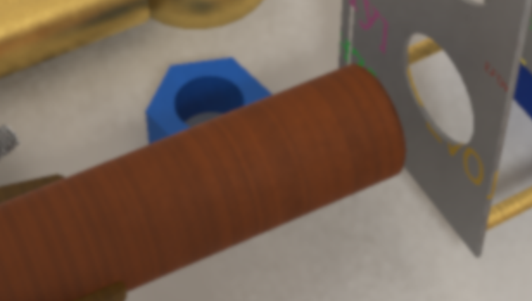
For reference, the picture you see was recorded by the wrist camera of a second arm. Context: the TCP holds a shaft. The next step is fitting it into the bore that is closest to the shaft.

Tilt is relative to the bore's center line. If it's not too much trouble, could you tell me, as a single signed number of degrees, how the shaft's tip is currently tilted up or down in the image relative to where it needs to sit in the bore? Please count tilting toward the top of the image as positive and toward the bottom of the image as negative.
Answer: -2°

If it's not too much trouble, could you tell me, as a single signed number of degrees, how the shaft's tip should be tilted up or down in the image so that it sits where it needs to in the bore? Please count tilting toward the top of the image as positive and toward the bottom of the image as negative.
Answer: +2°

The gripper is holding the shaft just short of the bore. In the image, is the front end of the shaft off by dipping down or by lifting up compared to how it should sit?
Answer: down

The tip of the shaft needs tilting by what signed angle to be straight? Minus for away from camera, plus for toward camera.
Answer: -2°
